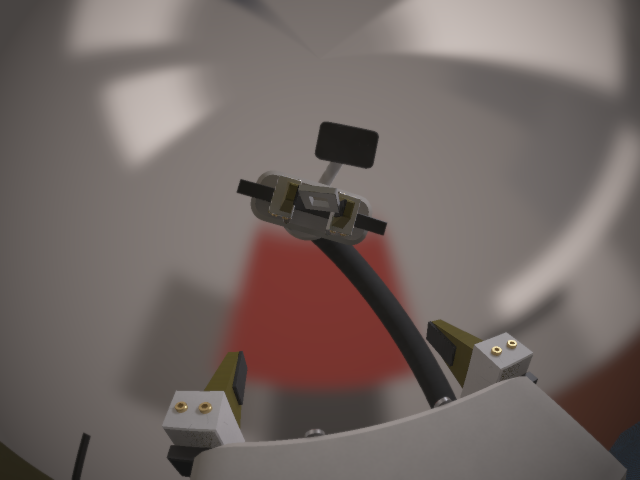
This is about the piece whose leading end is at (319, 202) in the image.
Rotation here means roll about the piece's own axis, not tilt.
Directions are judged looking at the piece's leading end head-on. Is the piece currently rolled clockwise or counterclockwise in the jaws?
Counterclockwise
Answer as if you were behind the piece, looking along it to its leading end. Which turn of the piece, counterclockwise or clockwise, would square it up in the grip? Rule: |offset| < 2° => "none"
Counterclockwise
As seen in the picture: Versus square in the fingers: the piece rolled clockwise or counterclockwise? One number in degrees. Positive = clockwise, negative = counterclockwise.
-21
